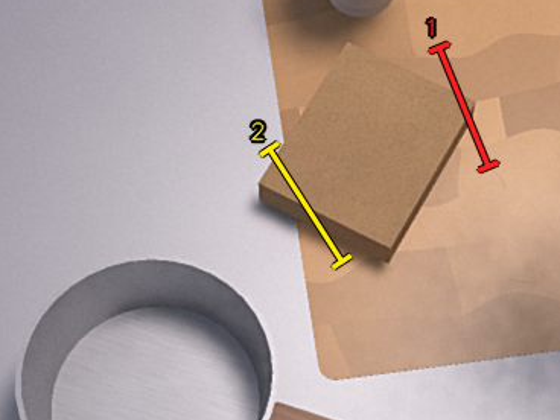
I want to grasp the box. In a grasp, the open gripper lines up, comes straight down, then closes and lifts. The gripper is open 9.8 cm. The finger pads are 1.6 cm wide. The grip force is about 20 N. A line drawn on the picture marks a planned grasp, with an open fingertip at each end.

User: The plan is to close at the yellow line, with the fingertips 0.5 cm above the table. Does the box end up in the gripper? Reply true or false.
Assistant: false
